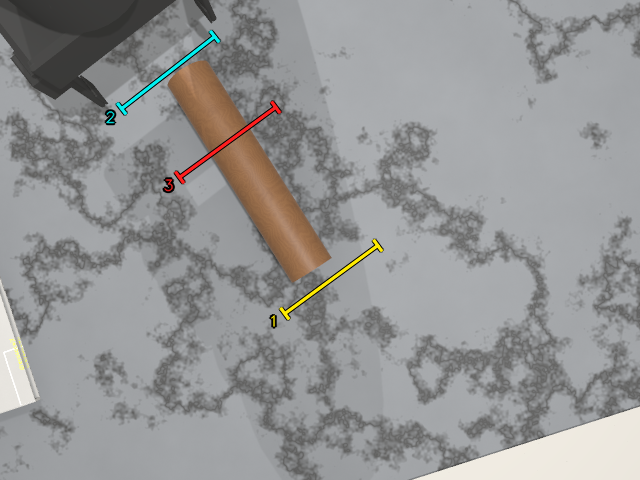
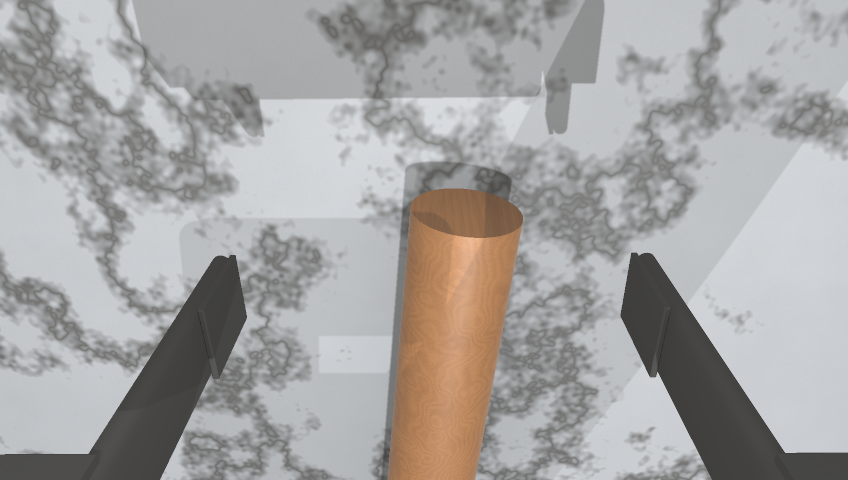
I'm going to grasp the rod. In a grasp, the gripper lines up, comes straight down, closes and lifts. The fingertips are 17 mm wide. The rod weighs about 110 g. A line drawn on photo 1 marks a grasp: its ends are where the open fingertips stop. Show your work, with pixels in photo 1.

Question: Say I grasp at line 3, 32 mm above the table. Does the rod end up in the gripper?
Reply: Open fingertips: (179, 177) and (275, 107)
Way in: clear.
The fingers overlap it by 4 mm from their tips.
They meet a corner or a slope.
That's too steep for friction to hold.
Answer: No
